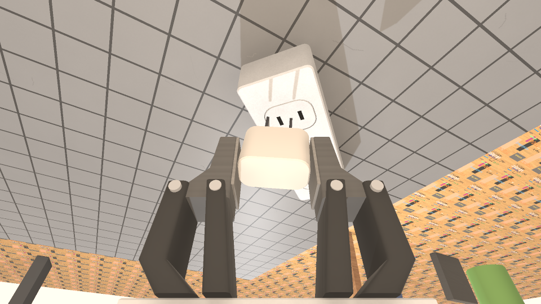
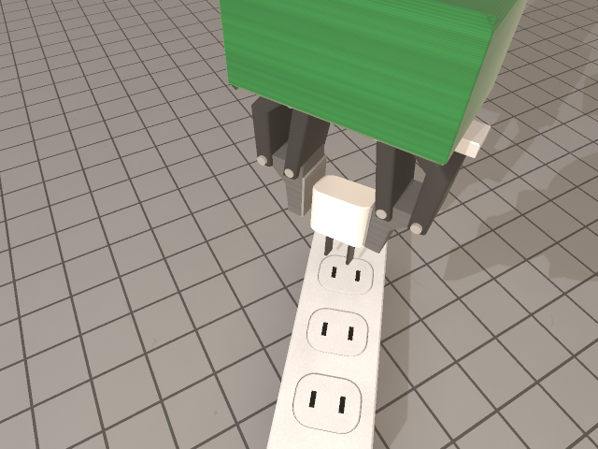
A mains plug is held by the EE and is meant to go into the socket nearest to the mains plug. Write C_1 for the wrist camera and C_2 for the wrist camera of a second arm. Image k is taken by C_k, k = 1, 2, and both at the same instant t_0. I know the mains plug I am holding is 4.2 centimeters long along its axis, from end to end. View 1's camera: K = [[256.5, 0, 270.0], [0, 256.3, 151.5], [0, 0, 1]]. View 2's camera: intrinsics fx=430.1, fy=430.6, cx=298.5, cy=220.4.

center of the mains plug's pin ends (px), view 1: [279, 121]
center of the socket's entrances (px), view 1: [290, 118]
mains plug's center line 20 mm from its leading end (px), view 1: [276, 143]
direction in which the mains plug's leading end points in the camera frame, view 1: [0.09, -0.63, 0.77]
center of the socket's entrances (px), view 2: [345, 274]
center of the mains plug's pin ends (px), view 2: [338, 257]
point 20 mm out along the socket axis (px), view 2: [349, 250]
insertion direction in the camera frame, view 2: [0.00, 0.67, 0.75]
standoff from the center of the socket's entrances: 7 mm
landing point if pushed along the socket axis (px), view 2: [337, 264]
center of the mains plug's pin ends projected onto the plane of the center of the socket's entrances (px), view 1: [279, 113]
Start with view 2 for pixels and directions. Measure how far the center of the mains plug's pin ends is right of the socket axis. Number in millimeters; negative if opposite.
-5
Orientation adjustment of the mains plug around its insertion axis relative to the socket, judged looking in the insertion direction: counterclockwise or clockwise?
counterclockwise
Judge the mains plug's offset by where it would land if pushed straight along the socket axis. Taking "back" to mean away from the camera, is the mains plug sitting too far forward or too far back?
too far back
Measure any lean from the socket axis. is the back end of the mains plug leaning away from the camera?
yes
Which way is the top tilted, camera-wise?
Away from the camera.
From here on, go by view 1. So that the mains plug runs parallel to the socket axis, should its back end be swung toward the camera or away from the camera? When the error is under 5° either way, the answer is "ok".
away
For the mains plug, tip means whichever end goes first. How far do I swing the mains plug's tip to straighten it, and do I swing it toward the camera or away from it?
10°, toward the camera
